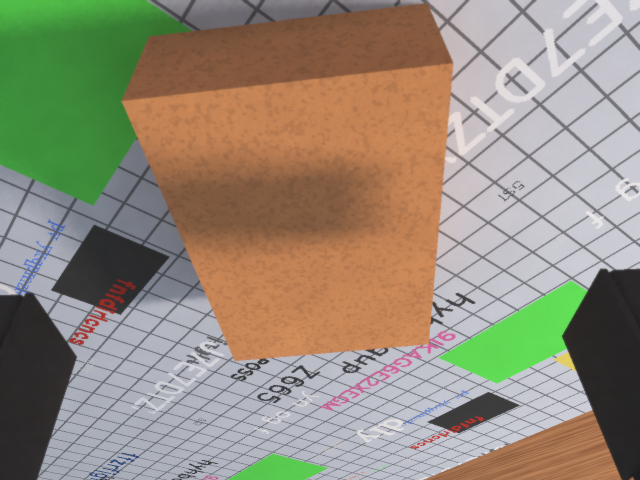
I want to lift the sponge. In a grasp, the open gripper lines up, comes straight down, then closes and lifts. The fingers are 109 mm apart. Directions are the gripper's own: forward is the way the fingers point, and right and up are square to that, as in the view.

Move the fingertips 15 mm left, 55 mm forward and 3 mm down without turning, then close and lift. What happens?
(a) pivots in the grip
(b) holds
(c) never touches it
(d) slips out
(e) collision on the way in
b
